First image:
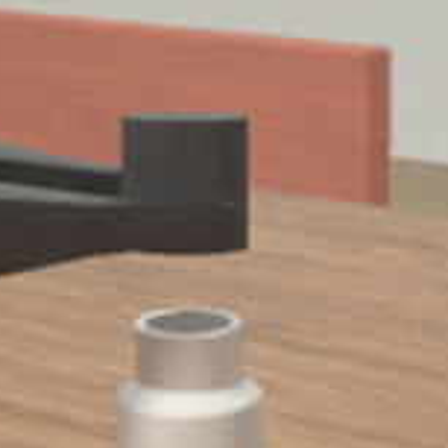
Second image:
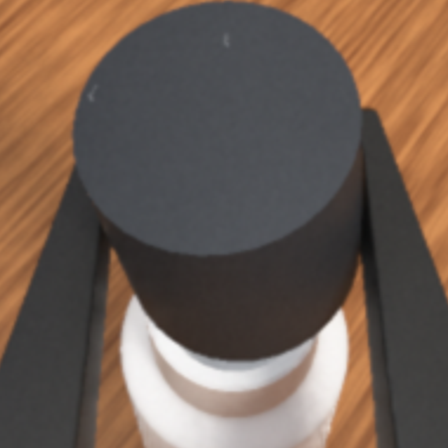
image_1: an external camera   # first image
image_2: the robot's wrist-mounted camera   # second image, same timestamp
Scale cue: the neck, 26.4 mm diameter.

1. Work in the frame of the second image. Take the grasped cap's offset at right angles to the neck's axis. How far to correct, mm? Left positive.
1 mm

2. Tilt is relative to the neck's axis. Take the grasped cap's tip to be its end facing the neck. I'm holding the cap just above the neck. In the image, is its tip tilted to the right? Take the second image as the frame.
Yes
